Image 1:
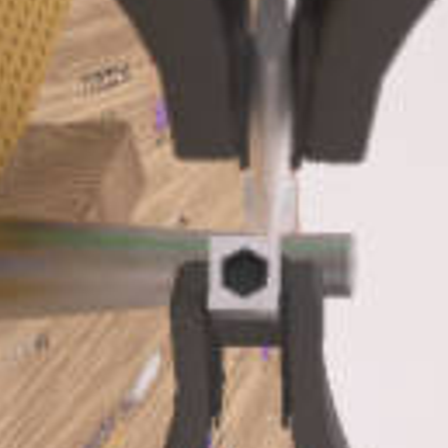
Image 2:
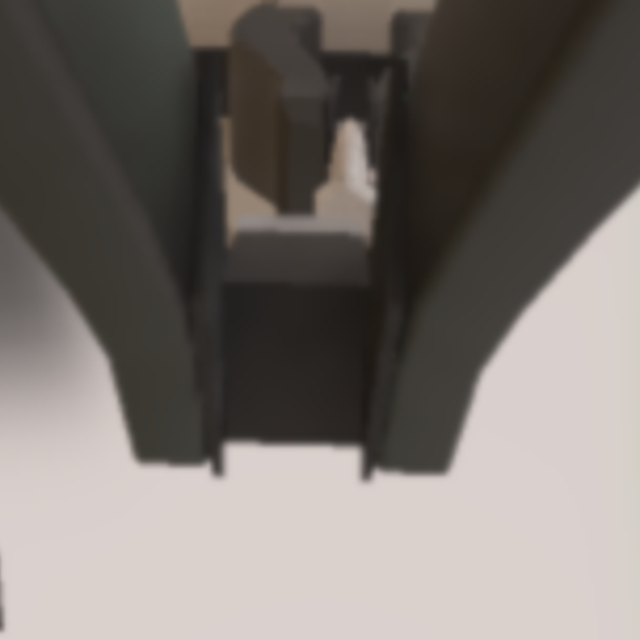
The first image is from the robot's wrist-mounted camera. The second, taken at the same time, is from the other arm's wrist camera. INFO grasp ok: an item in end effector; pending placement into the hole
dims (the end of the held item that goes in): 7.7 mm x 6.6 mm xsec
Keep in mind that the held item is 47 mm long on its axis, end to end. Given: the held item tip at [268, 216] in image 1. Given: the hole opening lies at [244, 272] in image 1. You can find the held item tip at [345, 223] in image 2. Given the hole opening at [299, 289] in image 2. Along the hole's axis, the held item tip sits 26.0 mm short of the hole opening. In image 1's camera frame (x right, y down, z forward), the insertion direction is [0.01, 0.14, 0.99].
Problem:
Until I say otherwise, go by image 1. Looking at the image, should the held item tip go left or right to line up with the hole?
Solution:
left

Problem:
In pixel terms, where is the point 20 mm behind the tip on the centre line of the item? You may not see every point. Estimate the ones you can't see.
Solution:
[270, 151]

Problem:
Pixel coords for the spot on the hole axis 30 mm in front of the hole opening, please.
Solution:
[234, 199]

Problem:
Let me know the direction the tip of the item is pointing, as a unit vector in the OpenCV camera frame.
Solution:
[-0.02, 0.14, 0.99]

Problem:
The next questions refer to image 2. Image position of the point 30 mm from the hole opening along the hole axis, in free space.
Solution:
[305, 221]

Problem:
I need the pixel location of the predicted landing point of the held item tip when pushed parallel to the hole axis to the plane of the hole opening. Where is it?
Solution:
[347, 283]

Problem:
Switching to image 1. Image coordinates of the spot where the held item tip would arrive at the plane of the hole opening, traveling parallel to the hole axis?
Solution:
[271, 276]
